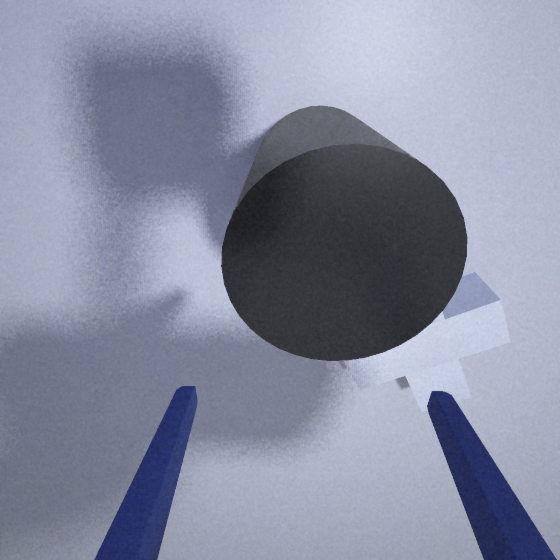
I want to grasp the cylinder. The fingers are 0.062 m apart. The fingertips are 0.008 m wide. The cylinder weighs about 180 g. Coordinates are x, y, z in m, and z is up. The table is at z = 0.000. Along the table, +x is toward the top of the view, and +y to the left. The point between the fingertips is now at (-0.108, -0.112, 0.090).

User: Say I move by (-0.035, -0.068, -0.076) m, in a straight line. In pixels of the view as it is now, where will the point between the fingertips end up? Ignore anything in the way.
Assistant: (436, 327)

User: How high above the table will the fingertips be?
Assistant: 0.014 m

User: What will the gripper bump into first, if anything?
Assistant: The cross-shaped block

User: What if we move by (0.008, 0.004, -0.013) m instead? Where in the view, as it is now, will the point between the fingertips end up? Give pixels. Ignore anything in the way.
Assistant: (295, 340)

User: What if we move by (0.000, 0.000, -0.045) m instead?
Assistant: (305, 302)

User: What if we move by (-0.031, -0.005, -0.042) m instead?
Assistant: (315, 369)

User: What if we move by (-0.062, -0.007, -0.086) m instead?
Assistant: (312, 353)
